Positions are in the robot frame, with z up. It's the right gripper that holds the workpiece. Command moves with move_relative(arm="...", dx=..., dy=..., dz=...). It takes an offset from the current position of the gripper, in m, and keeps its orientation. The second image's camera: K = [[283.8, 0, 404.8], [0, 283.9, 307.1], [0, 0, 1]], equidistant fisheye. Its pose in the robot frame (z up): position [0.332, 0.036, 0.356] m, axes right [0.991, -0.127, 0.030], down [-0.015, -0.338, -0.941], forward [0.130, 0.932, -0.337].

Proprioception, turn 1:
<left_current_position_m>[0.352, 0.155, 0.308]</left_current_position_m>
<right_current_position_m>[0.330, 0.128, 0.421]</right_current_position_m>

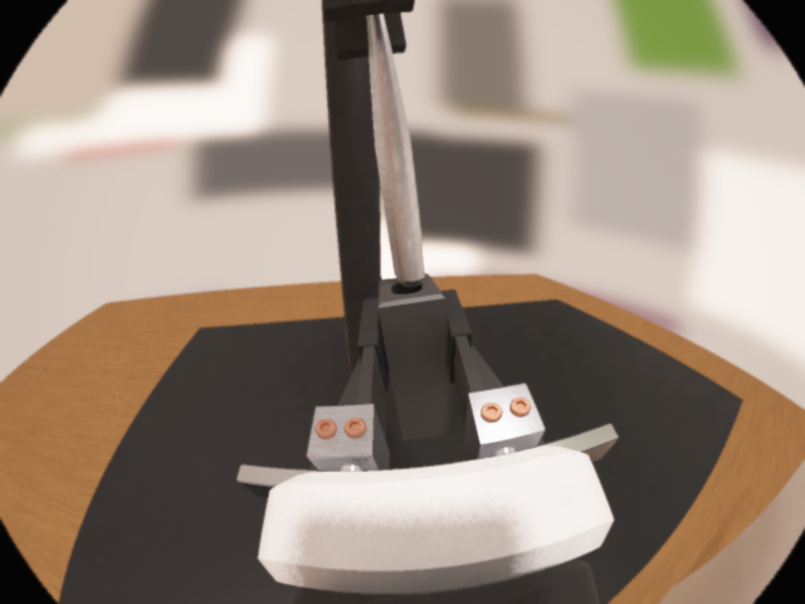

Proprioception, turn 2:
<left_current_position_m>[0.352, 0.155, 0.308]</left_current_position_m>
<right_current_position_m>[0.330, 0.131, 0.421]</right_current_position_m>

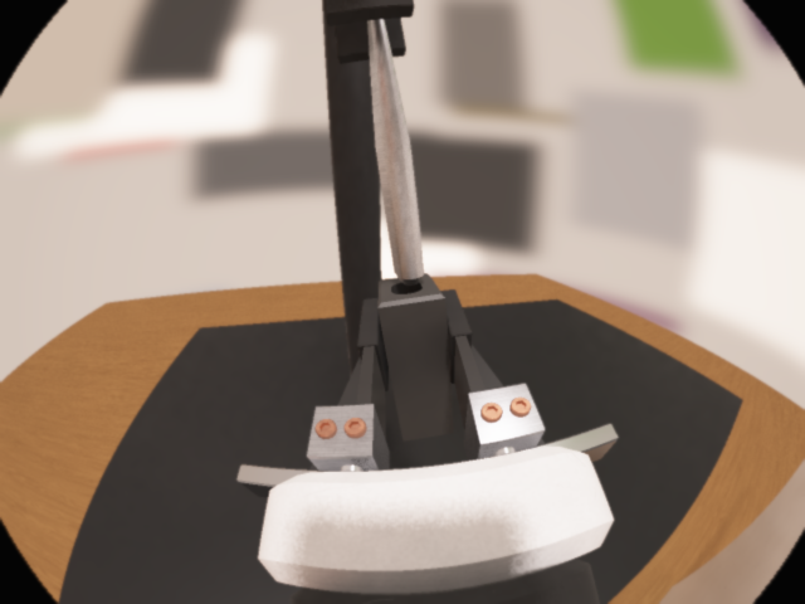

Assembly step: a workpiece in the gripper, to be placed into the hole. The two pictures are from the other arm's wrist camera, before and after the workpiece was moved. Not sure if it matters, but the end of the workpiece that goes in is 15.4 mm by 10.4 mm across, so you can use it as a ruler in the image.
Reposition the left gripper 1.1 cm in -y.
move_relative(arm="left", dx=0.000, dy=-0.011, dz=0.000)
